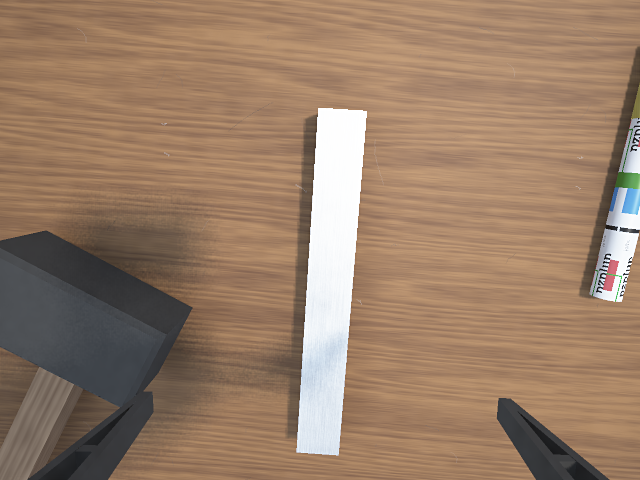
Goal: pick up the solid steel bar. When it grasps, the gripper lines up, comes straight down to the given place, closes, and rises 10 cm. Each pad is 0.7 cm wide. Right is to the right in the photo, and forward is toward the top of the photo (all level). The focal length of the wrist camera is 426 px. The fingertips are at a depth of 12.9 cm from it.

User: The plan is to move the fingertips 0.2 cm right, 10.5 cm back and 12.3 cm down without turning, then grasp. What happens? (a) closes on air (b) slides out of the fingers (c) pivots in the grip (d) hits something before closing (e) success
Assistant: a

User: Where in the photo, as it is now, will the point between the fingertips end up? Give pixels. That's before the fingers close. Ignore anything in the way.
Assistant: [328, 452]

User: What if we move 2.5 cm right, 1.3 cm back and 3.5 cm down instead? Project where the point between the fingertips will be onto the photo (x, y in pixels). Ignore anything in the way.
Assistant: [388, 386]

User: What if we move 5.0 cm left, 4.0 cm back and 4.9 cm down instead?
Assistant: [209, 427]
